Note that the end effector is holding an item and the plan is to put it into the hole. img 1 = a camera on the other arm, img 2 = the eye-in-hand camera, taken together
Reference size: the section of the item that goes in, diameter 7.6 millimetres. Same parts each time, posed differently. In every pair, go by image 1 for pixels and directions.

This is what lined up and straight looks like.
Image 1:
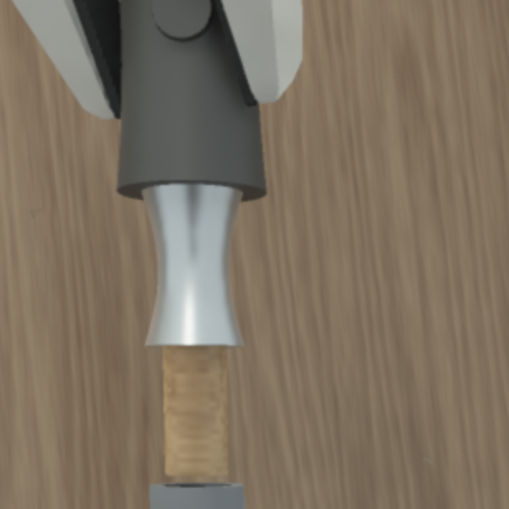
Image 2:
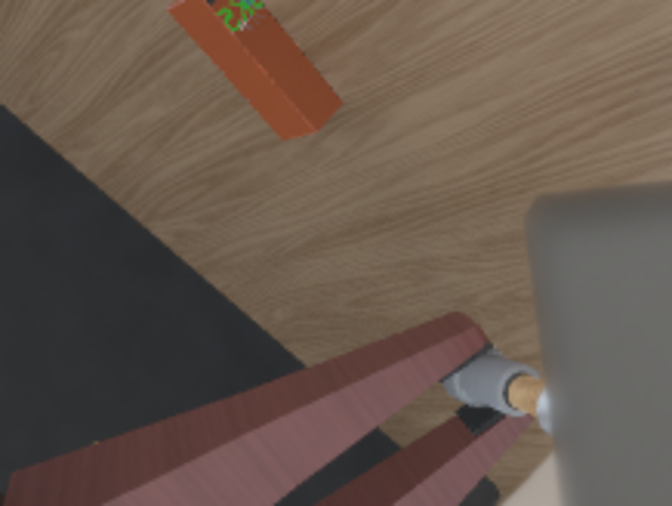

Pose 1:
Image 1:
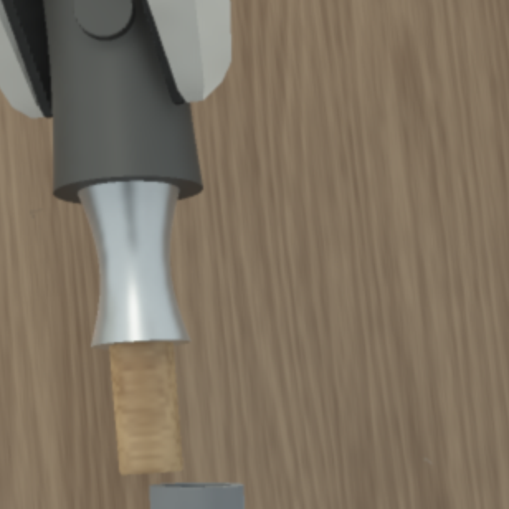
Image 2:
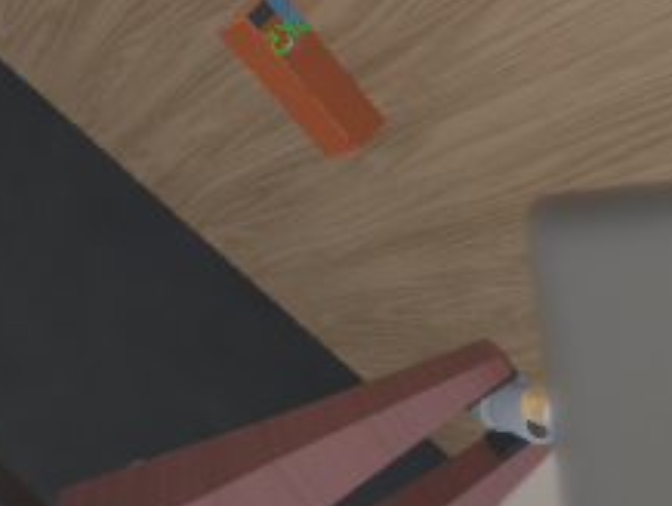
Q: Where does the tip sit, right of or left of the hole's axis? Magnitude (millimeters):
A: Left, 5.4 mm

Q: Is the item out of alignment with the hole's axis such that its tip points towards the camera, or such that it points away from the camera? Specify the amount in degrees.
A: Towards, 2 deg
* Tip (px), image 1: (151, 472)
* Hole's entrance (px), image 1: (197, 485)
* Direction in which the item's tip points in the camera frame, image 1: [0.07, 0.99, 0.10]
